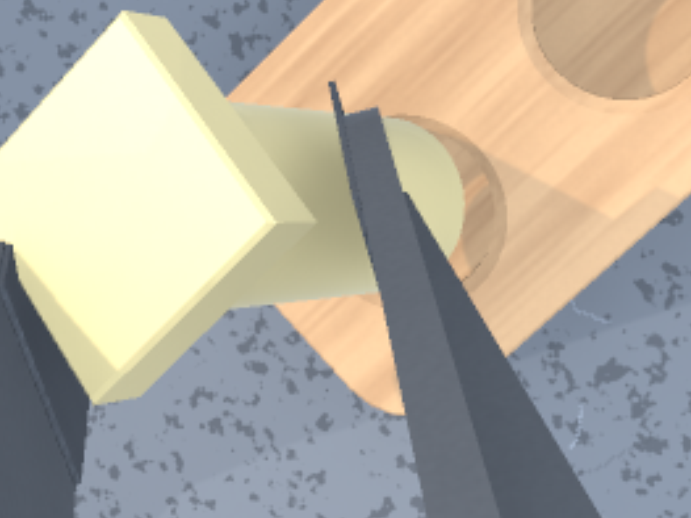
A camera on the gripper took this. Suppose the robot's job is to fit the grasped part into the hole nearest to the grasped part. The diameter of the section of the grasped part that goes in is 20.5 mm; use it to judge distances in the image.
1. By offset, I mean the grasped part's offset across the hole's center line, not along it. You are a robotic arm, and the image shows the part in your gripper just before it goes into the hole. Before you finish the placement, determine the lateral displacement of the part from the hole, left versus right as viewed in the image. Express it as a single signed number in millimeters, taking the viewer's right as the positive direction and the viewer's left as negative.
-1.5 mm
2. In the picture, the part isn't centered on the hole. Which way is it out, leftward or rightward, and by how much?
Leftward, 1.5 mm
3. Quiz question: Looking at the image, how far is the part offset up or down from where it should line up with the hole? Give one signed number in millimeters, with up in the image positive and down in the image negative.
+2.2 mm
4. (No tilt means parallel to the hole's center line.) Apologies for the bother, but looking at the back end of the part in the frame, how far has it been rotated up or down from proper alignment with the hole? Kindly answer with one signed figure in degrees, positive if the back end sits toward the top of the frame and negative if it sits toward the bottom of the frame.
+9°
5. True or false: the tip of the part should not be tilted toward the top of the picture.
False
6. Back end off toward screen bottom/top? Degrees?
Toward screen top, 9°
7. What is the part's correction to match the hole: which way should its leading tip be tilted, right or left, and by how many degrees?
Left, 18 degrees
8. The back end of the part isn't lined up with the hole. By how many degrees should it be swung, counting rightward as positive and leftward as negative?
+18°
